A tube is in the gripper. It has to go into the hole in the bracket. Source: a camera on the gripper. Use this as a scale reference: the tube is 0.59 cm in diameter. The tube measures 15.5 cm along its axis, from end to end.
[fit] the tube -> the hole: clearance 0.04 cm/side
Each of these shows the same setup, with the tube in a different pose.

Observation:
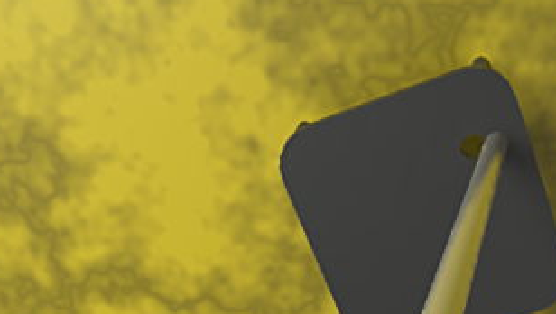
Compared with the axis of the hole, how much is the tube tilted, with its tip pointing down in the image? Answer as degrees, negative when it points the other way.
0
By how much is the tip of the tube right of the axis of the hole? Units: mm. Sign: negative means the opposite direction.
5.9
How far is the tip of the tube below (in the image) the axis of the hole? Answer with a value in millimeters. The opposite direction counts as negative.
-1.0
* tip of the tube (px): (496, 143)

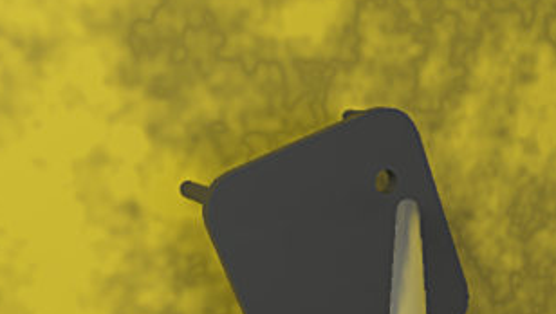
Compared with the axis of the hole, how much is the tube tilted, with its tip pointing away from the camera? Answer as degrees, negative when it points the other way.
28
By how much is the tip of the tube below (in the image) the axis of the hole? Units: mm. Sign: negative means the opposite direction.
6.2
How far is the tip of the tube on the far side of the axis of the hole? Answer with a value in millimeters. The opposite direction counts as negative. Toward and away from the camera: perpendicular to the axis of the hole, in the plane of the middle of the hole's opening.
2.2
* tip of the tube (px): (407, 210)

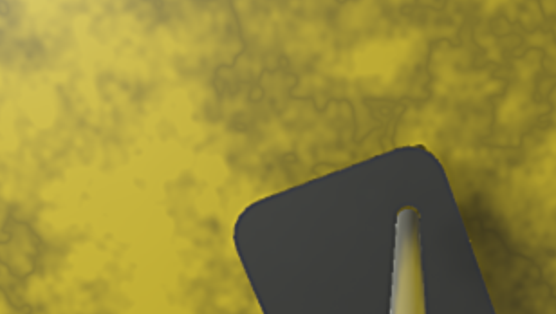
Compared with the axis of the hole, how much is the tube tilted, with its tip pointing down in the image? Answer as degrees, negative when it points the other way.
0
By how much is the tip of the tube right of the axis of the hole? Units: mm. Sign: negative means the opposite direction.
-0.1
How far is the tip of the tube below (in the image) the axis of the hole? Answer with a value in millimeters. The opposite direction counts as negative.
-2.2
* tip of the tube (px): (408, 220)

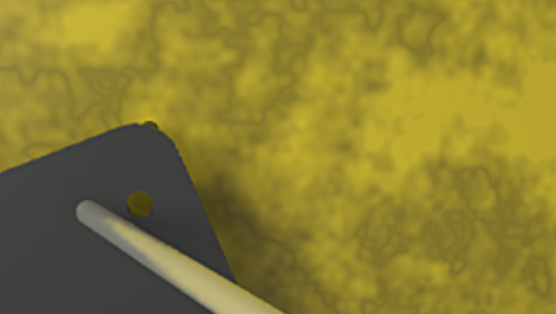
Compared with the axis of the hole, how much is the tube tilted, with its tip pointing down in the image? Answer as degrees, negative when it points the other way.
-1
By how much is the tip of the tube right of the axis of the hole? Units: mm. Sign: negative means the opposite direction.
-11.9
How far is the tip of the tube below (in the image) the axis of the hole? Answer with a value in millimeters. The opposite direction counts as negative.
0.1
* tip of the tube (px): (88, 212)

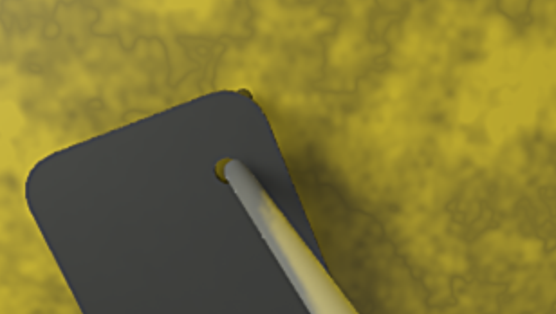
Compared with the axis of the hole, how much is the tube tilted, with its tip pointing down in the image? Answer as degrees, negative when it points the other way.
-3
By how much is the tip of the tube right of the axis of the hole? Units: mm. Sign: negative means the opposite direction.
2.2
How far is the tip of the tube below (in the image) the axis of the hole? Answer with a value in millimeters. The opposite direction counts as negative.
0.0
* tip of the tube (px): (236, 171)

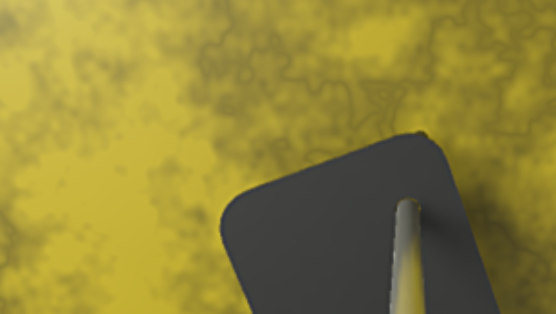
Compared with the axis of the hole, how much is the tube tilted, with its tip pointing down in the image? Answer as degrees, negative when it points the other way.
0
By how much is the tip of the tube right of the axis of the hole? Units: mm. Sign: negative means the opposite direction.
0.0
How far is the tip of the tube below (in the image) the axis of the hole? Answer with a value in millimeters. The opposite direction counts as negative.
0.0
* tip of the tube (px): (407, 210)
